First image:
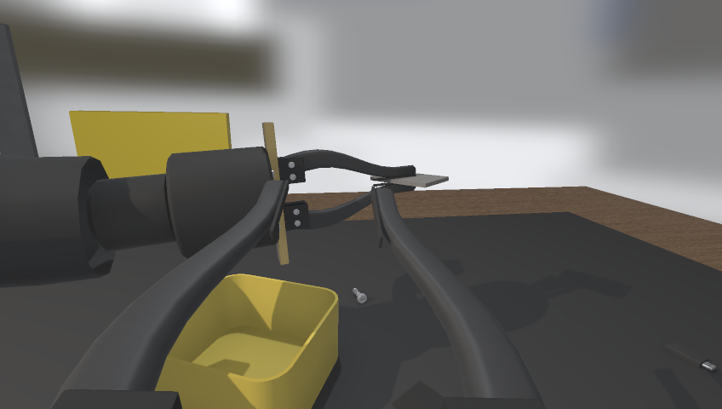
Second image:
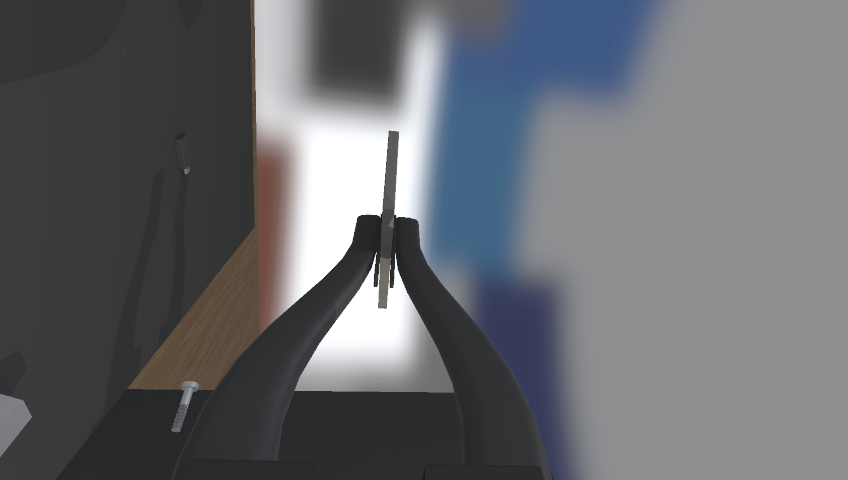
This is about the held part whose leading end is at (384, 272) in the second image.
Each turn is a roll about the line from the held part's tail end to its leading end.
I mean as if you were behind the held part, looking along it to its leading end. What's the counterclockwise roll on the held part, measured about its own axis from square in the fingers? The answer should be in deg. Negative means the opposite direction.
0
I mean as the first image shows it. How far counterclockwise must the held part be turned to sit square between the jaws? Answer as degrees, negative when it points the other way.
0
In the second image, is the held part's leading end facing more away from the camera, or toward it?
Away
